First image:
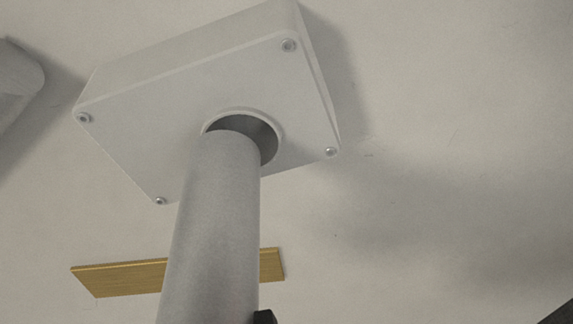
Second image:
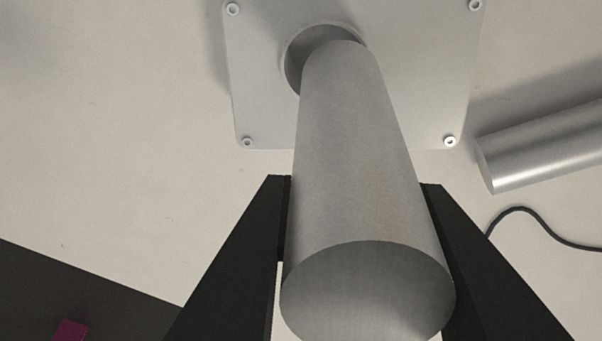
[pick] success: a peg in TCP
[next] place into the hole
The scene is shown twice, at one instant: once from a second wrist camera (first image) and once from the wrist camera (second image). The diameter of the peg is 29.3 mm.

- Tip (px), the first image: [225, 157]
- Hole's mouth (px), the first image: [241, 144]
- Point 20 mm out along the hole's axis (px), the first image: [239, 177]
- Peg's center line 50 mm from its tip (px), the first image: [214, 262]
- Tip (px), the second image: [340, 78]
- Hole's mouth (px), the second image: [324, 66]
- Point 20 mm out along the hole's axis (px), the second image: [325, 85]
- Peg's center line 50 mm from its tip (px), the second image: [348, 144]
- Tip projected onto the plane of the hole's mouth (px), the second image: [339, 71]
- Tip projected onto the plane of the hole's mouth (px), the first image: [226, 144]
